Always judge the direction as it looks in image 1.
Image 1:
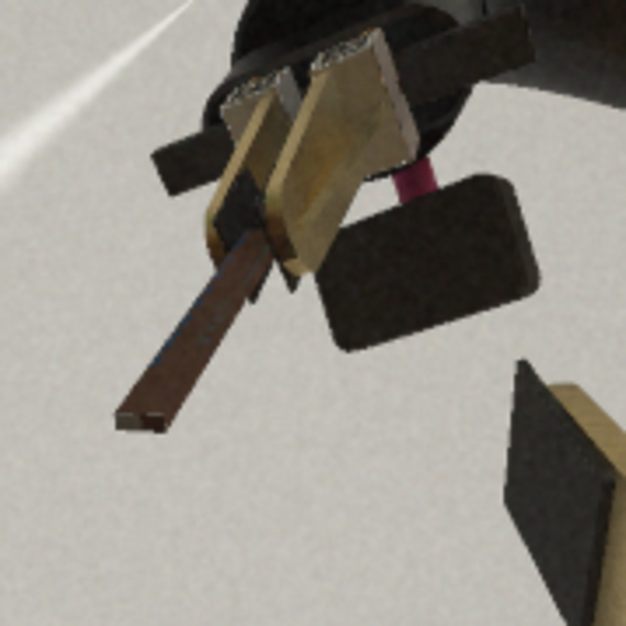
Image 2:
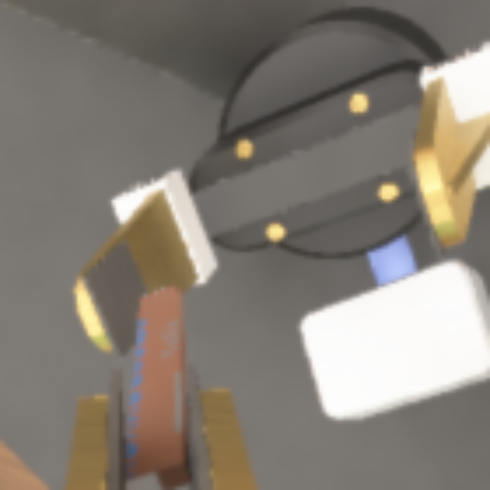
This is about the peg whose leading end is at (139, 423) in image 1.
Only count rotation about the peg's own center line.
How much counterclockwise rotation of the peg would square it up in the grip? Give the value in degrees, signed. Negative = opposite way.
19
